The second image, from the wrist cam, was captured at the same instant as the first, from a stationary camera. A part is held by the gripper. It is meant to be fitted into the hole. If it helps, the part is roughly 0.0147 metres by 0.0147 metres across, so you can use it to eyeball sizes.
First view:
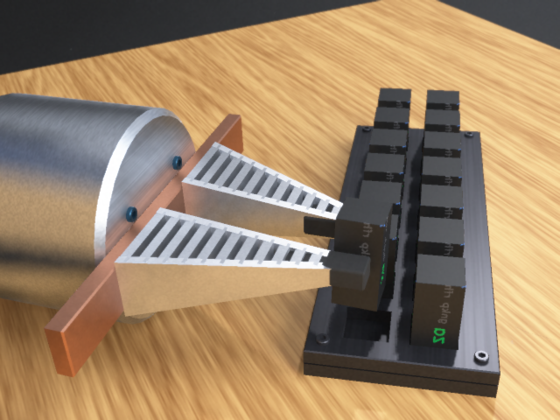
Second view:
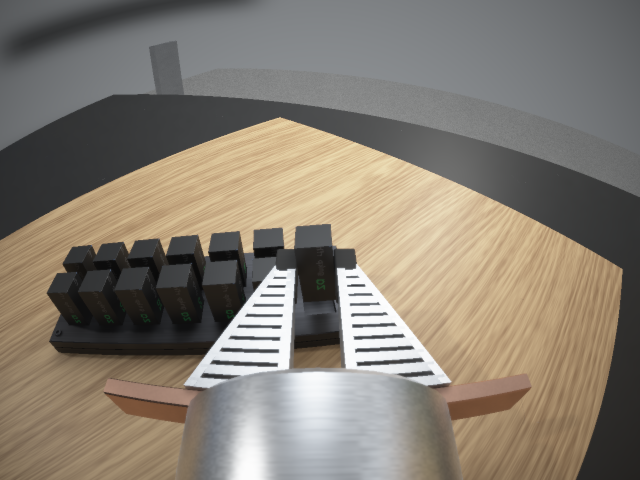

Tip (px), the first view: [358, 294]
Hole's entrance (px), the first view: [367, 324]
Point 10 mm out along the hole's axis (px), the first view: [368, 301]
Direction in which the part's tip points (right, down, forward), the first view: [0.00, 0.87, 0.49]
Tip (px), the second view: [319, 289]
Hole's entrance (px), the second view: [318, 301]
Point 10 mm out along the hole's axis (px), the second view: [318, 288]
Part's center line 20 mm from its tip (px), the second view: [315, 256]
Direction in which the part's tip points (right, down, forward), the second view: [0.09, 0.78, 0.62]
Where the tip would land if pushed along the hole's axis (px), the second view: [319, 306]
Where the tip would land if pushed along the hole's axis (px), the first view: [357, 323]
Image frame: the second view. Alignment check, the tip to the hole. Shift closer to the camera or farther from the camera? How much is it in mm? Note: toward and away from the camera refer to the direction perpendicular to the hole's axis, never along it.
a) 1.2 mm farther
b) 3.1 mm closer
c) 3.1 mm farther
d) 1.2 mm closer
c
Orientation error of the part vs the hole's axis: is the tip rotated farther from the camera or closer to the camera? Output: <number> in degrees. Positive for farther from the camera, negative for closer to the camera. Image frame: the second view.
-1
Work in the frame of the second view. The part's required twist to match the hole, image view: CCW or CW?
CCW
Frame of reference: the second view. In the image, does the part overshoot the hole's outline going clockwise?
Yes.
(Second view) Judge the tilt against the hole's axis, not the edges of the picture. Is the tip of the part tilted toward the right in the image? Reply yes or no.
yes
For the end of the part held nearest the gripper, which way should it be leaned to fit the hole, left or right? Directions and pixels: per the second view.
right
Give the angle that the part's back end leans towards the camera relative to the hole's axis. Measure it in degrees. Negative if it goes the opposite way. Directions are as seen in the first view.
-4
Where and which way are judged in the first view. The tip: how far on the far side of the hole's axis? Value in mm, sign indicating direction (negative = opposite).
0.2
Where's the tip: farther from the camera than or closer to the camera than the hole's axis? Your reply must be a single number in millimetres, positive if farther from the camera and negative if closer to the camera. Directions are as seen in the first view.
0.2
